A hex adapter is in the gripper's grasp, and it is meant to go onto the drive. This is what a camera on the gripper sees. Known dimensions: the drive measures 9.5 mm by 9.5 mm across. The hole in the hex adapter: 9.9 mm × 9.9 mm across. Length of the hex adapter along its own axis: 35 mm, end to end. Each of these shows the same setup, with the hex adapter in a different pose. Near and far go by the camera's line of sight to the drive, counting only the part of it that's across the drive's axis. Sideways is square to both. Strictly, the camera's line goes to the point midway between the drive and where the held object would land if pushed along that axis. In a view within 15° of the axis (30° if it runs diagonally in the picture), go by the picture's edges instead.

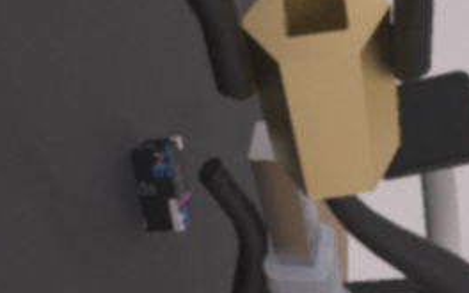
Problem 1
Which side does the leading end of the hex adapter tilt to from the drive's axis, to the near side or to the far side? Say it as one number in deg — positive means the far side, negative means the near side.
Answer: -1.4
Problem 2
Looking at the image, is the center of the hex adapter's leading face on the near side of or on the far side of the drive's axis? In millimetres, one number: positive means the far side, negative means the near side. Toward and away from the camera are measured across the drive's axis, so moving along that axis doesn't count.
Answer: -8
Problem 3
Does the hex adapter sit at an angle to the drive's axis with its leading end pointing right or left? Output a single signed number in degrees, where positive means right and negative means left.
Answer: +1.5
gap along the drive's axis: 3 mm

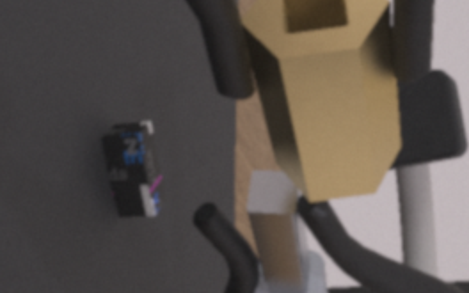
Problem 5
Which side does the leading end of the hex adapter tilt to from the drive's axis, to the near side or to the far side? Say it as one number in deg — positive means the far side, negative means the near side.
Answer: -8.3
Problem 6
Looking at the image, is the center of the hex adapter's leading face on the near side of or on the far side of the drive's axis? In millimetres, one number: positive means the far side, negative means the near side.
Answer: +1
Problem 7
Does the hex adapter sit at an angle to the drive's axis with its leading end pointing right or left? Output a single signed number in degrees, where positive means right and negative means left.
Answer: +3.9
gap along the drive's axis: 9 mm

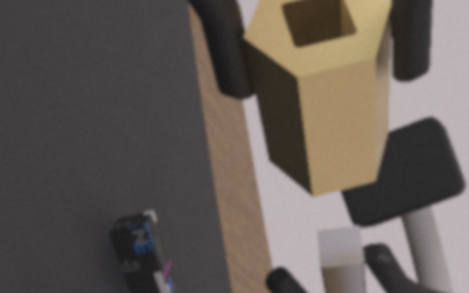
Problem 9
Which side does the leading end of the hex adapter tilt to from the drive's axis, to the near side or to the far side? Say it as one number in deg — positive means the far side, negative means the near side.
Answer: +3.7
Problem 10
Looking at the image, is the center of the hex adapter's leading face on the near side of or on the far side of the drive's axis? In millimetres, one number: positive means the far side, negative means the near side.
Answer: +5
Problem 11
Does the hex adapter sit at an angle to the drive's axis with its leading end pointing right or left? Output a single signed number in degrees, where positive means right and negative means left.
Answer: -1.1
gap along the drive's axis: 30 mm

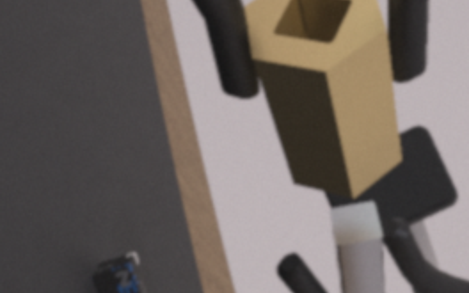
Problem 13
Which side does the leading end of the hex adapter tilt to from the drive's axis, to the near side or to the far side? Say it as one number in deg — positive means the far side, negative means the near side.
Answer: +5.8
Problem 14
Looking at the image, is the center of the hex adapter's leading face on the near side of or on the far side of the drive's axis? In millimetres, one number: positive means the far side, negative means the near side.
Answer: +3
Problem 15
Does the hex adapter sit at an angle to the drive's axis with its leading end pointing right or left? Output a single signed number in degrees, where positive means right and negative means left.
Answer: +3.8
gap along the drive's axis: 19 mm

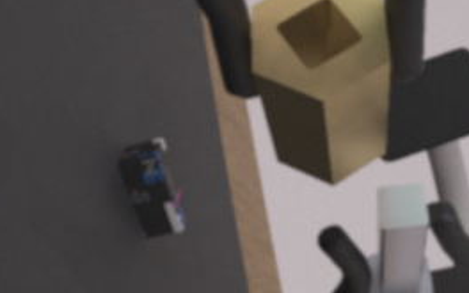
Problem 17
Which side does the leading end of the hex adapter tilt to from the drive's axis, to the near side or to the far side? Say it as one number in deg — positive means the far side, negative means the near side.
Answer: +6.9
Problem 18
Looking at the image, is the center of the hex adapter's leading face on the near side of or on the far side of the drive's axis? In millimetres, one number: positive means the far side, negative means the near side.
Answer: +9
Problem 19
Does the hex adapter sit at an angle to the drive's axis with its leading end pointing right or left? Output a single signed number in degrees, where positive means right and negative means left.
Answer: -0.6
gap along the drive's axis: 15 mm

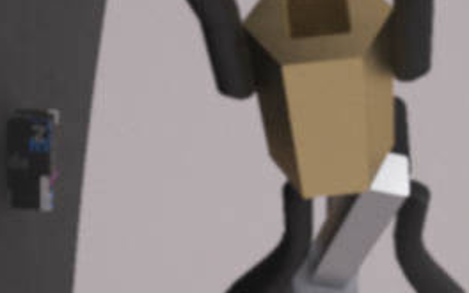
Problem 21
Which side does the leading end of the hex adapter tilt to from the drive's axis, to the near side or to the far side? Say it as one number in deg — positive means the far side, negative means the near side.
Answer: +8.4
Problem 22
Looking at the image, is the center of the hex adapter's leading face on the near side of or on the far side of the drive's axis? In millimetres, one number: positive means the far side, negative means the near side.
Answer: -5
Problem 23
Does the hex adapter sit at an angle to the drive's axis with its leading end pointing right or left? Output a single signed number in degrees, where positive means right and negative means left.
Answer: +18.3
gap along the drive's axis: 4 mm

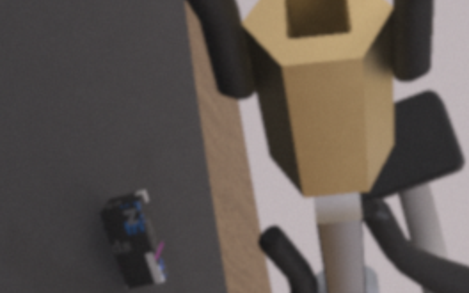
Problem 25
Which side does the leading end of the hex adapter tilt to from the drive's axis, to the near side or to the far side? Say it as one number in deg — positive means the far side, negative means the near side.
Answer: 0.0
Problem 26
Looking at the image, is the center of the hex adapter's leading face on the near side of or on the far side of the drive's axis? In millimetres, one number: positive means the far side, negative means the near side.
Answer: 0
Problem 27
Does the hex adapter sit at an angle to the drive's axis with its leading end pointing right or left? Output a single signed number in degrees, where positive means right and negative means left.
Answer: 0.0
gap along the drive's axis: 18 mm

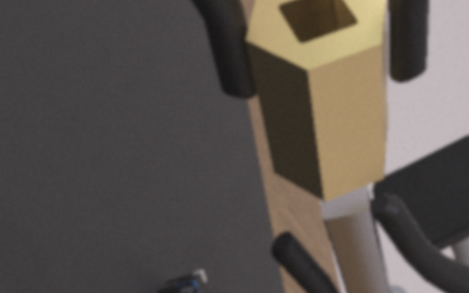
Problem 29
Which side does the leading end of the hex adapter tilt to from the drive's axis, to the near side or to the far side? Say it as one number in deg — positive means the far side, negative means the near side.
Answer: +10.2
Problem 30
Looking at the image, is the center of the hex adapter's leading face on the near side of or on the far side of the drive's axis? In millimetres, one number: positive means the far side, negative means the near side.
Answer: 0
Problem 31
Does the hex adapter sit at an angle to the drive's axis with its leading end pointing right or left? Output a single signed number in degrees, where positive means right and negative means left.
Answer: -5.5
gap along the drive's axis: 13 mm
